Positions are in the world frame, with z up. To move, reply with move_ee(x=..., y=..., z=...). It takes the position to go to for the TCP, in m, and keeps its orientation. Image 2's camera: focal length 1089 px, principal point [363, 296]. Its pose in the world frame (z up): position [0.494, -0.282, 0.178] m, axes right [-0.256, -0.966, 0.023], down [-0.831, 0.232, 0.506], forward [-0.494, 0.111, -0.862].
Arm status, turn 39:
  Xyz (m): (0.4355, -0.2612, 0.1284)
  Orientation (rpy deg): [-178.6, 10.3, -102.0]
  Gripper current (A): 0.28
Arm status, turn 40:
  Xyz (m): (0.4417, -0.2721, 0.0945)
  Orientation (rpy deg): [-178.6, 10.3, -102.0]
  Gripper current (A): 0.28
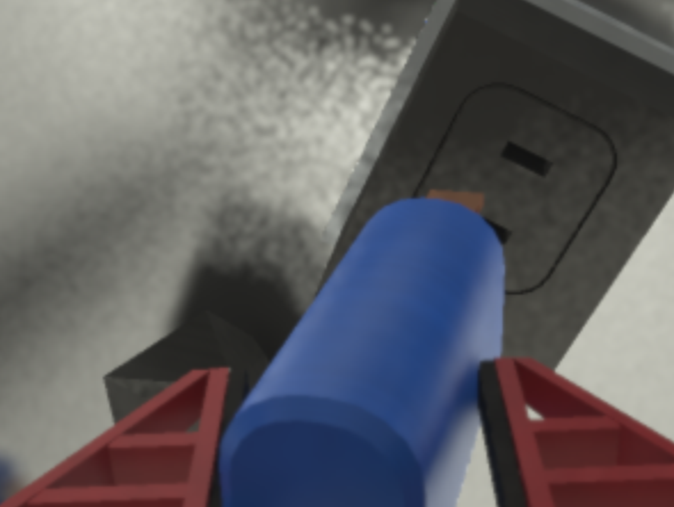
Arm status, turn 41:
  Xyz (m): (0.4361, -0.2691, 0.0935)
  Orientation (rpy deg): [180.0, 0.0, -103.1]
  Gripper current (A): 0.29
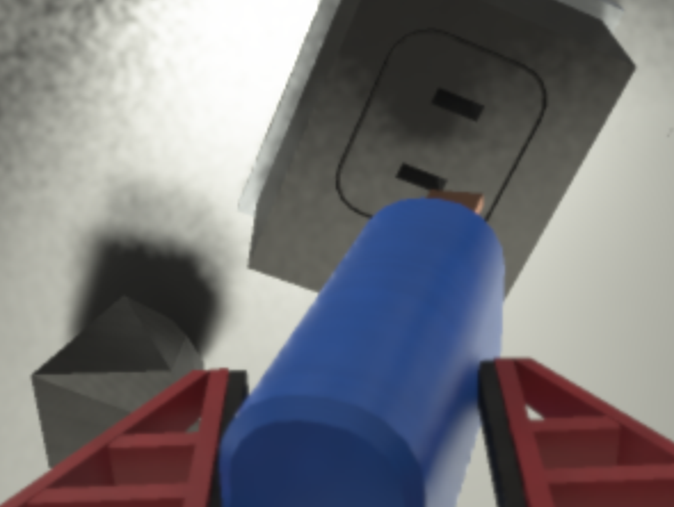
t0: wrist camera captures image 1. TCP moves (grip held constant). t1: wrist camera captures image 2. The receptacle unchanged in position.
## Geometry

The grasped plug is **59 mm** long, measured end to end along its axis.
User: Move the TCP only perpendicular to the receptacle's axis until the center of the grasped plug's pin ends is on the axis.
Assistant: move_ee(x=0.4356, y=-0.2697, z=0.0935)
